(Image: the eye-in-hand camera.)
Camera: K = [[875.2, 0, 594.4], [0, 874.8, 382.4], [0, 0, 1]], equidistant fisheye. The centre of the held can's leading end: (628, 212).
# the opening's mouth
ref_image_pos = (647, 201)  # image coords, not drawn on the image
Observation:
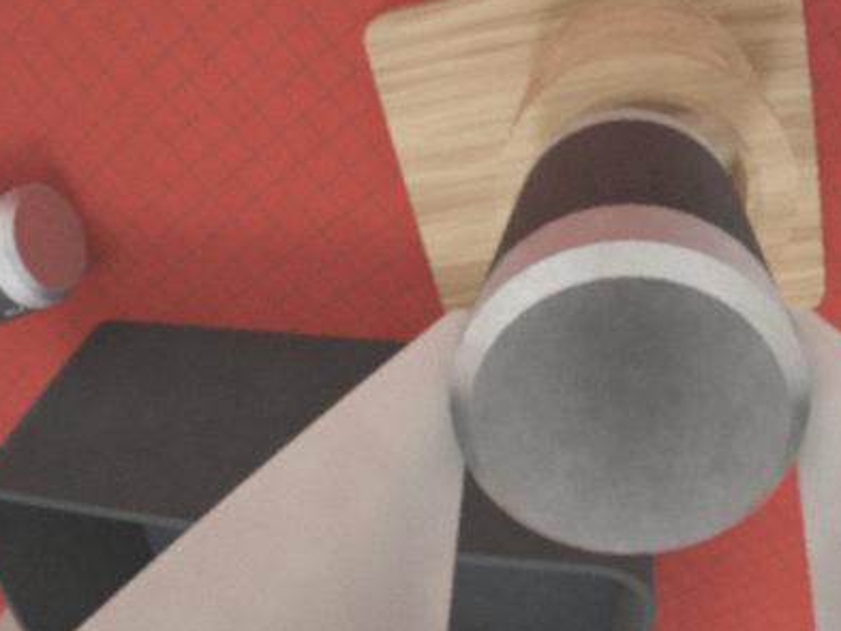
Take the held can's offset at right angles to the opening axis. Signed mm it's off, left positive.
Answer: 2.9 mm
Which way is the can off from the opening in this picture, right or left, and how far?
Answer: Left, 2.9 mm
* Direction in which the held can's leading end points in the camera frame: [0.03, -0.48, 0.88]
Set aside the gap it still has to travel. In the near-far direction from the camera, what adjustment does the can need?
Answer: Move it farther from the camera.
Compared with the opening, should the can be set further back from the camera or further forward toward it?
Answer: Further back
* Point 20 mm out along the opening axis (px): (651, 261)
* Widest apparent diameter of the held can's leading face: 187 px
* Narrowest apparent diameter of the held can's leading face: 176 px
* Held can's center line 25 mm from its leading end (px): (628, 279)
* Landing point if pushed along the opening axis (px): (627, 182)
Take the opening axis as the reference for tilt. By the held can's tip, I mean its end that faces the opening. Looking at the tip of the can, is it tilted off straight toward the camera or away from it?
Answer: Away
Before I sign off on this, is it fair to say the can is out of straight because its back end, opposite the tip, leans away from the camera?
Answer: No
